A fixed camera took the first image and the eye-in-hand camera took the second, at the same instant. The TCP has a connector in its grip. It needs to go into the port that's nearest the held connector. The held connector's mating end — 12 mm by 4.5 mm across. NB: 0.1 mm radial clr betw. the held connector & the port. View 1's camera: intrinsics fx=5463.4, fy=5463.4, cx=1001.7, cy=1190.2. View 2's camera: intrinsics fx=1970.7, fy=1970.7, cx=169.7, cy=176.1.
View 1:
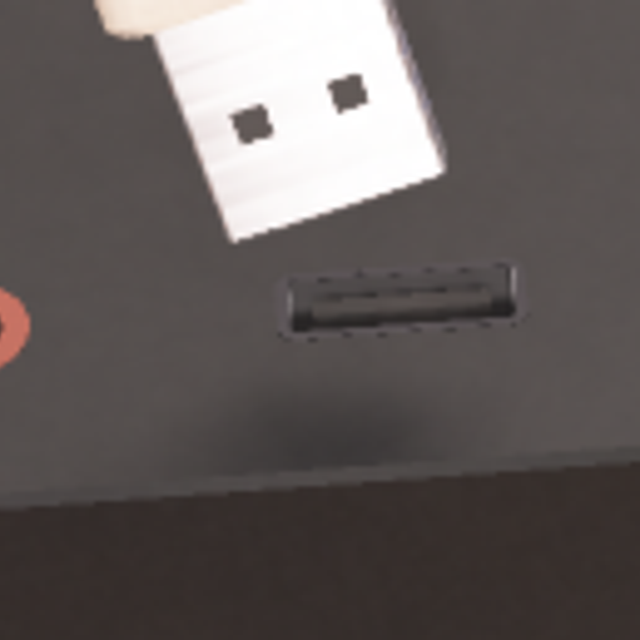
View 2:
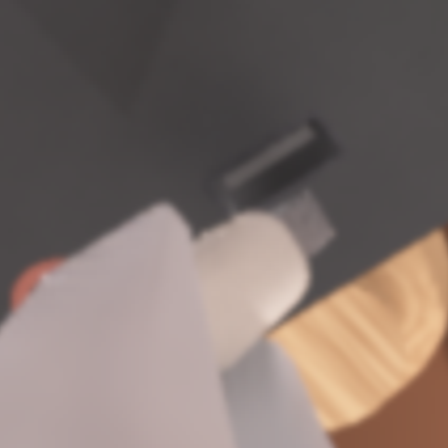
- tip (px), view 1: (340, 201)
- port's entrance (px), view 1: (401, 299)
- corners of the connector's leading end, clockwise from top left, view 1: (235, 226), (448, 155), (446, 175), (230, 247)
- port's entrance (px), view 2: (274, 168)
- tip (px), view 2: (269, 239)
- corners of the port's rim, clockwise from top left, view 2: (206, 184), (315, 115), (342, 152), (235, 220)
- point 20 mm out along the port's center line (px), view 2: (293, 271)
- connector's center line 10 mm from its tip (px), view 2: (229, 274)
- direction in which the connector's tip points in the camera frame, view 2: [0.39, -0.28, 0.88]
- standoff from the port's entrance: 8.0 mm
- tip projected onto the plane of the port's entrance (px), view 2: (262, 199)
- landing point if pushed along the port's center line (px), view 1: (352, 325)
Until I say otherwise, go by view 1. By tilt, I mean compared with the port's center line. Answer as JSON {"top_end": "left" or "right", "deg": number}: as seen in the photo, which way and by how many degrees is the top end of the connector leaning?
{"top_end": "left", "deg": 15}
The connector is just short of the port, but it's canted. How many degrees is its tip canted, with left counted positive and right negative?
-15°
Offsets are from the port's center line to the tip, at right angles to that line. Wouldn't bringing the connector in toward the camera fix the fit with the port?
No
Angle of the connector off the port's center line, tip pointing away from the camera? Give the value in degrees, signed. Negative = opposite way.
-22
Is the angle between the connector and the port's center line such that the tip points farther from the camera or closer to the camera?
closer
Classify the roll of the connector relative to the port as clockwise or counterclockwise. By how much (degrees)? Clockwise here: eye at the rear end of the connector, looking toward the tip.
0°
